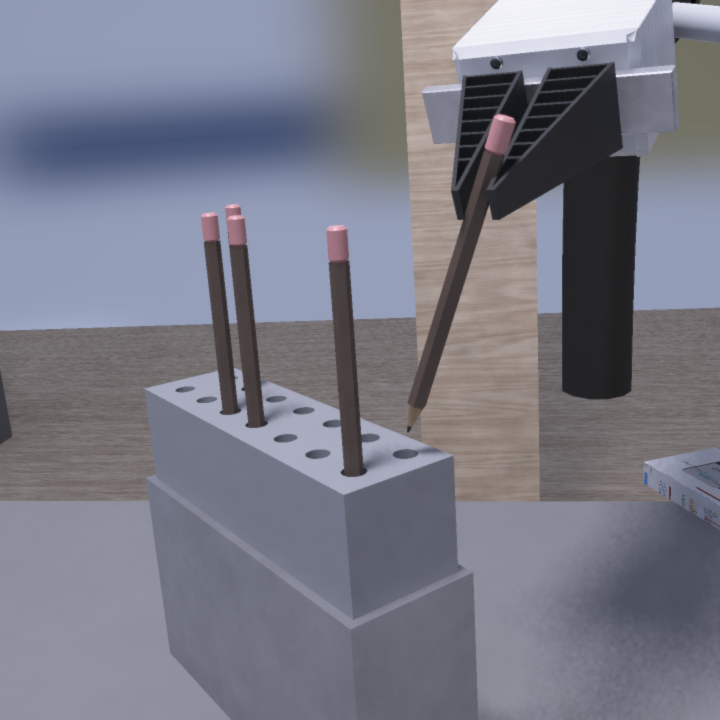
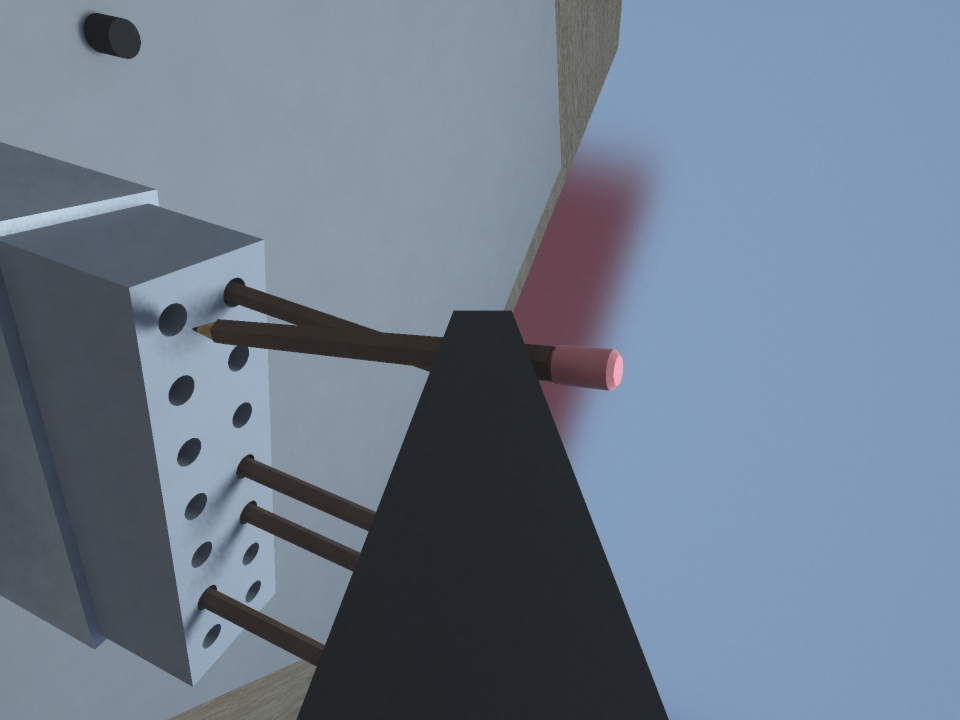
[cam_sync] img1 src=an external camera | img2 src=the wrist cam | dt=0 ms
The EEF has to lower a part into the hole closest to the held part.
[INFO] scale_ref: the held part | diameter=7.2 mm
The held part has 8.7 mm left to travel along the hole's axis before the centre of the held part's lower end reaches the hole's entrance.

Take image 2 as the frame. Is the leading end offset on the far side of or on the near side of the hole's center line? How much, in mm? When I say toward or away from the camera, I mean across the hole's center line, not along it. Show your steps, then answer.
Image 2: leading end at (193, 329), hole at (173, 319)
Image 1: leading end at (407, 432), hole at (405, 453)
Let g be the gap along the axis, d the offset away from image 2's camera, and s the offset downward in image 2
s ≈ 0.4 mm
In image 2 it looks 5.5 mm out along the axis: 0.74 g + 0.67 d = 5.5
In image 1 it looks 1.4 mm across the axis (right is positive): -1.0 d = 1.4
Solving: g = 8.7 mm, d = -1.4 mm
Final answer: near side, 1.4 mm
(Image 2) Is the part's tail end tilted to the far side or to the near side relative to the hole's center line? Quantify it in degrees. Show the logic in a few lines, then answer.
If it were straight, the part would be seen about 50° from end-on
It's seen about 33° from end-on
Its tail end leans 50 - 33 = 17° to the near side, so its leading end points to the far side
Final answer: near side, 17 degrees
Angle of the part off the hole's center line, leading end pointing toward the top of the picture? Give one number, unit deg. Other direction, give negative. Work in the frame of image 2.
-9
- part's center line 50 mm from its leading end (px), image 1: (444, 313)
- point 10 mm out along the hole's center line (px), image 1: (404, 429)
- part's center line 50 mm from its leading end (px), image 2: (322, 341)
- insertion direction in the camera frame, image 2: [-0.92, -0.31, 0.25]
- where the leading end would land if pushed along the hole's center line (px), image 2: (169, 319)
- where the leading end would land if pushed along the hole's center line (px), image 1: (409, 453)
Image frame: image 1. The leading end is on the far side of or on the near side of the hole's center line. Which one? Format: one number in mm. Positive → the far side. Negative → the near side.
0.4
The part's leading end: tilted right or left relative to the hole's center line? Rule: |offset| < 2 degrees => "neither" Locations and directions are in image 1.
left
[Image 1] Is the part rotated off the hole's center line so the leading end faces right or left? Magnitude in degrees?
left, 18 degrees
